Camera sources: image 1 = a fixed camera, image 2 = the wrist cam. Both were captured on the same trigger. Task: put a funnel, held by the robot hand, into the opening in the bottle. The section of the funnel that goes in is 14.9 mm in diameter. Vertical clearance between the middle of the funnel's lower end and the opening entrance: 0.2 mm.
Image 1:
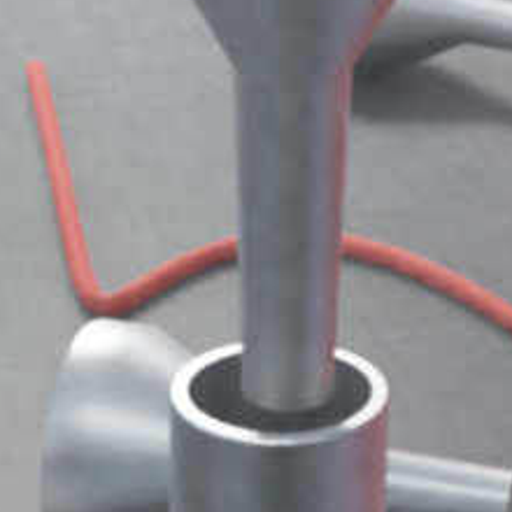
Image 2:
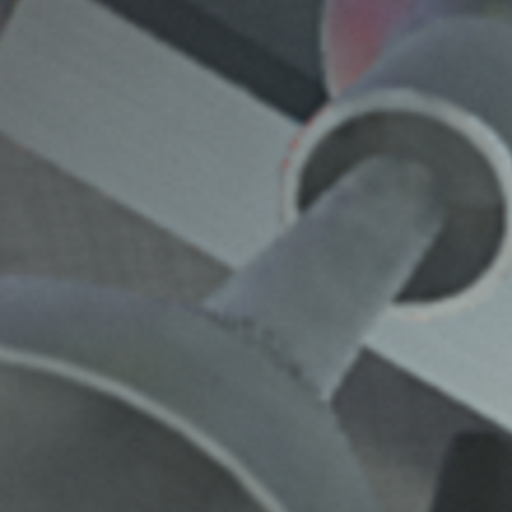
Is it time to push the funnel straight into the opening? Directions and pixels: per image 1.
Yes. It's lined up and straight, so slide it straight in.
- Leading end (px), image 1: (288, 389)
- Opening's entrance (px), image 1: (279, 388)
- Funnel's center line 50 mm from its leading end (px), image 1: (292, 28)
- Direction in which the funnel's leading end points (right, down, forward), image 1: [-0.04, 0.92, 0.40]
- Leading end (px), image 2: (393, 203)
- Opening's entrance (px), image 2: (402, 209)
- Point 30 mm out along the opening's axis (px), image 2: (307, 321)
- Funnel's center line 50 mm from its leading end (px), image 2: (210, 415)
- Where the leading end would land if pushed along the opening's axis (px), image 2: (393, 203)
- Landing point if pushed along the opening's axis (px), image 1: (288, 390)
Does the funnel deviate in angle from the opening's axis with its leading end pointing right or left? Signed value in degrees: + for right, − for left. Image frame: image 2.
0
